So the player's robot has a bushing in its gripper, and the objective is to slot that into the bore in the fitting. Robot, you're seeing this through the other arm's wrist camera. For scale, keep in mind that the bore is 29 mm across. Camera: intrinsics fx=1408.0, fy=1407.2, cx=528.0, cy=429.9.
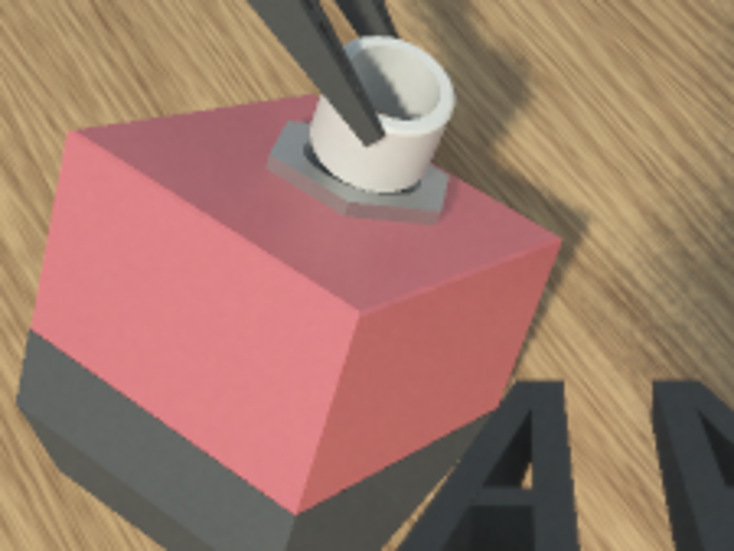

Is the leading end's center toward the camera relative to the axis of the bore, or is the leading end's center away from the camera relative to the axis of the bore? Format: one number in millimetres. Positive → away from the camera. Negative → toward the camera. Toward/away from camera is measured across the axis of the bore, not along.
-2
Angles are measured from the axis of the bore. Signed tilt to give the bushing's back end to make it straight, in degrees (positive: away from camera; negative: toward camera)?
+26°
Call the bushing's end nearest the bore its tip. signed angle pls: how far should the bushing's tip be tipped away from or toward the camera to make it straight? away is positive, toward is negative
-26°
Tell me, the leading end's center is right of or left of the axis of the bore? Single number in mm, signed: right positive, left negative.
0
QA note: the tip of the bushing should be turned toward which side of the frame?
Right
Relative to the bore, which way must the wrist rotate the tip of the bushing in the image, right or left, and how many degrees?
Right, 3 degrees
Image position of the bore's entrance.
x=362, y=165
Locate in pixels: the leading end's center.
x=370, y=143
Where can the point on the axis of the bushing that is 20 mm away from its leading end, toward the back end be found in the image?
x=393, y=85
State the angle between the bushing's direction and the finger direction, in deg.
59°
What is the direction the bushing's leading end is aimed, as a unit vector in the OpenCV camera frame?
[-0.34, 0.49, 0.81]
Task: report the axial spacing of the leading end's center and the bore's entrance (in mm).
6 mm
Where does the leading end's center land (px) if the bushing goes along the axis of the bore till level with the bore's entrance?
x=363, y=168
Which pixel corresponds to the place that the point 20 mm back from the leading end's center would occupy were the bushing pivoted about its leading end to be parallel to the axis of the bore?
x=395, y=63
